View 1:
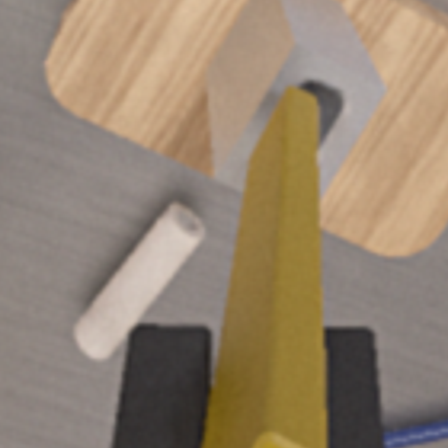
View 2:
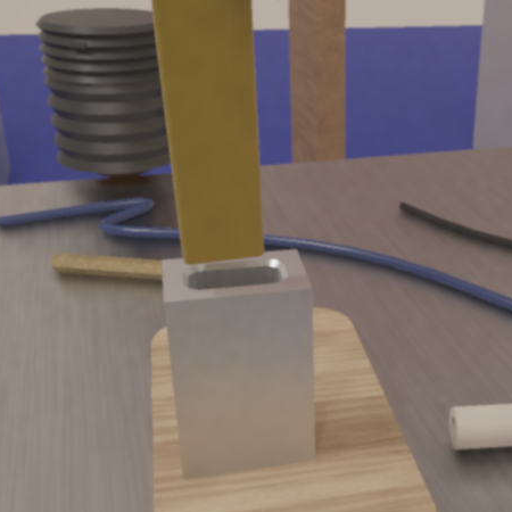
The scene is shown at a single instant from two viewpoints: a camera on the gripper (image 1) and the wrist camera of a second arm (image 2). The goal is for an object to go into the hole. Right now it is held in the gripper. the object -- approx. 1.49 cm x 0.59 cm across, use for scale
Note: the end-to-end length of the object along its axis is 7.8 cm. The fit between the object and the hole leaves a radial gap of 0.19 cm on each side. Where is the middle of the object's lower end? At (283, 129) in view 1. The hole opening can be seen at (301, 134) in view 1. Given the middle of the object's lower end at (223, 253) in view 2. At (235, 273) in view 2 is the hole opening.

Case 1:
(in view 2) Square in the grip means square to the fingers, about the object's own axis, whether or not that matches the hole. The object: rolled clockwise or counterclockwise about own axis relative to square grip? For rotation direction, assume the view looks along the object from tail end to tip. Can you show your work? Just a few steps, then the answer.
Across its tip, its midline runs from (185, 257) to (260, 248)
Square in the fingers, that would run from (191, 266) to (253, 240)
So it's rolled about 26° clockwise
Final answer: clockwise
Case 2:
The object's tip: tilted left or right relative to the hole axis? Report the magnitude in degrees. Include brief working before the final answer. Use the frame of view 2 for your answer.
Tip at (223, 253)
30 mm back along its center line: (210, 108)
If it were straight, that would be at (212, 96)
The difference has a component of 2.1 px left
At about 6.01 px/mm, that's 2.1 / 6.01 = 0.3 mm
Its tail end leans asin(0.3 / 30) = 1° that way, so its tip points right
Final answer: right, 1°
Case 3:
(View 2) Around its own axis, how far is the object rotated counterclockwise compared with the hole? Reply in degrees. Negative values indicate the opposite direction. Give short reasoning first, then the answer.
Across its tip, its midline runs from (185, 257) to (260, 248)
Matched to the hole, that would run from (185, 256) to (260, 249)
So it's rolled about 2° counterclockwise
Final answer: 2
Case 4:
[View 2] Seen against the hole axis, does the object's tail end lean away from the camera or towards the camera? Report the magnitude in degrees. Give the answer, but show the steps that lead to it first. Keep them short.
If it were straight, the object would be seen about 66° from end-on
It's seen about 54° from end-on
Its tail end leans 66 - 54 = 12° towards the camera, so its tip points away from the camera
Final answer: towards, 12°
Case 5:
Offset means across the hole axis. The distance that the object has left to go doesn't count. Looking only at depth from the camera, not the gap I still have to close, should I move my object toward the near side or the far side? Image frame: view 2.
Toward the far side.
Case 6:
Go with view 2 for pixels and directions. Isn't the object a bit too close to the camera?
Yes
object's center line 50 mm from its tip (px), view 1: (269, 313)
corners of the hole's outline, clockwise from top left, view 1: (305, 77), (351, 100), (298, 189), (251, 167)
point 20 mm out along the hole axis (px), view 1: (321, 200)
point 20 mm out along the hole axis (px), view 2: (229, 179)
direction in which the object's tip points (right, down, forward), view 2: [-0.07, 0.79, 0.61]
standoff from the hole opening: 7.7 mm
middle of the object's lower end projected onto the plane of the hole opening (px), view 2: (225, 289)
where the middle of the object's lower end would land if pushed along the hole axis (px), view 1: (277, 107)
